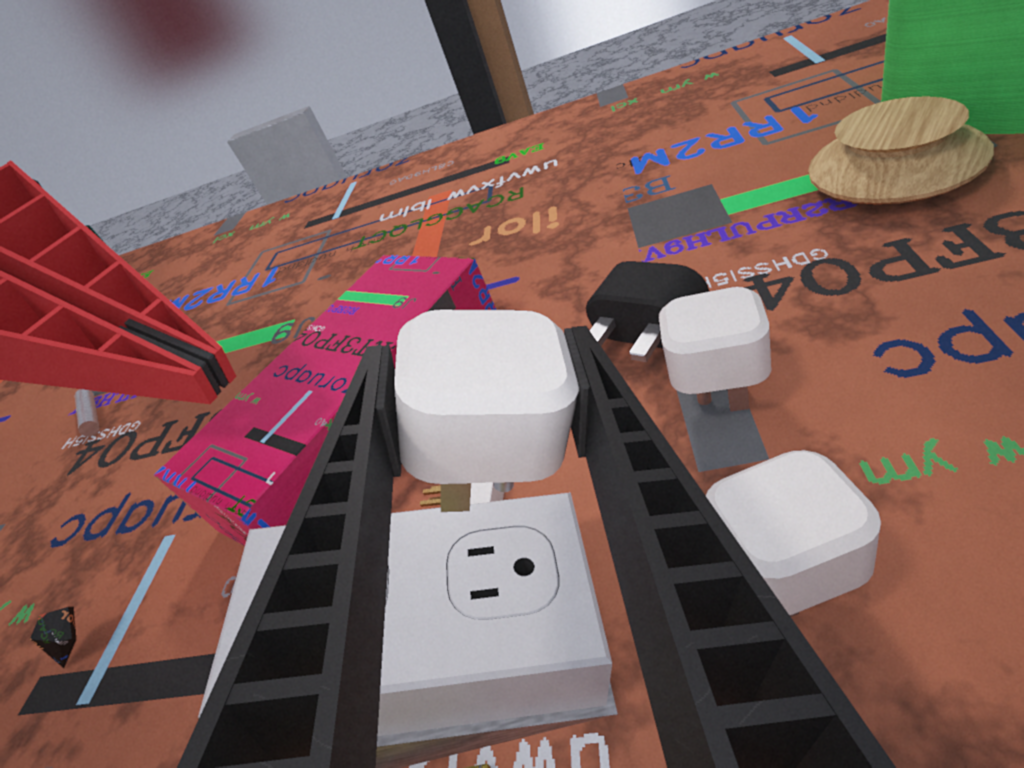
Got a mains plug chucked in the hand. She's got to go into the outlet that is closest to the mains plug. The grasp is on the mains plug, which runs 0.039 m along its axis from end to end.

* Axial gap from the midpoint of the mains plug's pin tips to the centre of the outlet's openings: 36 mm
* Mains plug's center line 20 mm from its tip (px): x=481, y=423
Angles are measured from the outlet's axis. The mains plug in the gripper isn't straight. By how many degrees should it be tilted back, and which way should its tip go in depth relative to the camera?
3°, tip toward the camera
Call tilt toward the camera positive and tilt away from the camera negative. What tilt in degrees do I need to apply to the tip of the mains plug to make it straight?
+3°
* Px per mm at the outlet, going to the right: 3.8
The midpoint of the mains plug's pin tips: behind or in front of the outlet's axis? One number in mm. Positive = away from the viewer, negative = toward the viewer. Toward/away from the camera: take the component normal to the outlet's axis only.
-1
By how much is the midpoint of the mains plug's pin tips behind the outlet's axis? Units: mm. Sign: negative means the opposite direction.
-1
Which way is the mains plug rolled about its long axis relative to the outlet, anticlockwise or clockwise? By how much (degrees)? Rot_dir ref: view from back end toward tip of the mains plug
1 degree clockwise
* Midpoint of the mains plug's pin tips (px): x=477, y=485
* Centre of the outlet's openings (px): x=501, y=569
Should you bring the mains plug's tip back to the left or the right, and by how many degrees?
The right, 7°
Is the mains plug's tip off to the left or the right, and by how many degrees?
The left, 7°
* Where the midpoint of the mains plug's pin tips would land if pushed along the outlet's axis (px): x=488, y=575
